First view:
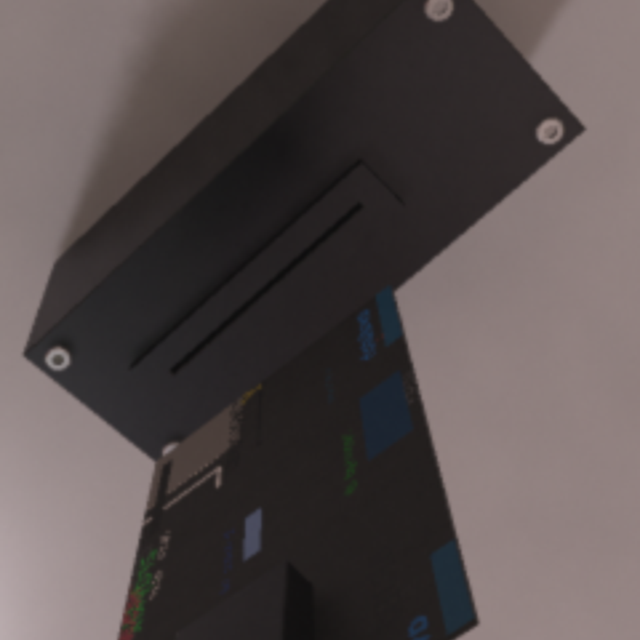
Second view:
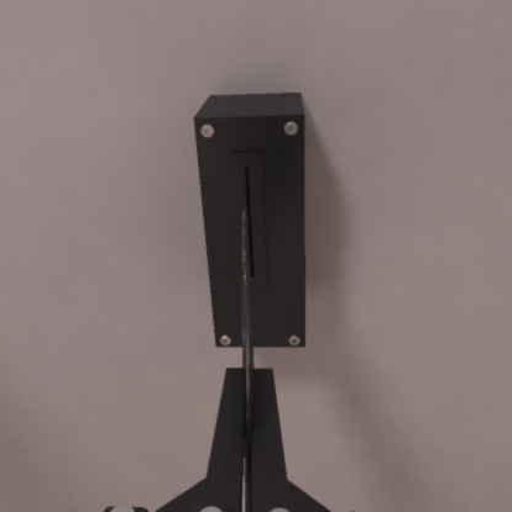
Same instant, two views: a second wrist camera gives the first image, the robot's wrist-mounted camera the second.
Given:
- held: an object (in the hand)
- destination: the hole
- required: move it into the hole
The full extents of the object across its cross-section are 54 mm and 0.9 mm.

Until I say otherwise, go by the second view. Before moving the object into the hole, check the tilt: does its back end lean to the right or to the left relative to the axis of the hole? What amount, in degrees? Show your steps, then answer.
Leading end at [243, 264]
50 mm back along its center line: [246, 353]
If it were straight, that would be at [230, 352]
The difference has a component of 15.7 px to the right
At about 3.52 px/mm, that's 15.7 / 3.52 = 4.5 mm
Its back end leans asin(4.5 / 50) = 5° that way, so its leading end points to the left
Answer: 5° right
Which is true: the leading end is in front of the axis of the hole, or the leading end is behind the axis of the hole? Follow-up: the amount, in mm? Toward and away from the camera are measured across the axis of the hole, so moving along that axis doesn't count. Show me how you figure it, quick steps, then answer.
The second view: leading end at [243, 264], hole at [249, 225]
The first view: leading end at [271, 377], hole at [263, 291]
Let g be the gap along the axis, d the offset away from the second view's camera, and s the offset to the right in the second view
s ≈ 0.0 mm
In the second view it looks 14.9 mm out along the axis: 0.43 g + 0.9 d = 14.9
In the first view it looks 15.1 mm out along the axis: 0.44 g - 0.44 d - 0.78 s = 15.1
Solving: g = 34.4 mm, d = 0.1 mm
Answer: 0.1 mm behind
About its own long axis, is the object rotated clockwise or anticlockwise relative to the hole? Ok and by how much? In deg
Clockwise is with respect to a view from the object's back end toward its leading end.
4° clockwise
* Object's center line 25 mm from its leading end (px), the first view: [269, 450]
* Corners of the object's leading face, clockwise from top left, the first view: [161, 456], [383, 289], [386, 292], [164, 460]
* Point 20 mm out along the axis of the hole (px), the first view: [267, 338]
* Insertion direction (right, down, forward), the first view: [-0.05, -0.40, 0.92]
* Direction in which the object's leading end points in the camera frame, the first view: [0.01, -0.33, 0.94]
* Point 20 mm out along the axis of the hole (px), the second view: [246, 246]
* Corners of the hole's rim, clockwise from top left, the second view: [245, 169], [248, 168], [253, 276], [251, 276]
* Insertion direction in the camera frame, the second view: [0.05, -0.41, 0.91]
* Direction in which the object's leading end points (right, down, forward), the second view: [-0.04, -0.42, 0.91]
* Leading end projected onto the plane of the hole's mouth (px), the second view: [249, 225]
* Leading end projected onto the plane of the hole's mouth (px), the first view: [264, 291]
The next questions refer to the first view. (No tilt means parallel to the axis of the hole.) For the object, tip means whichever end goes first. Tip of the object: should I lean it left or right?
Left.
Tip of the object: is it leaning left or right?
Right.
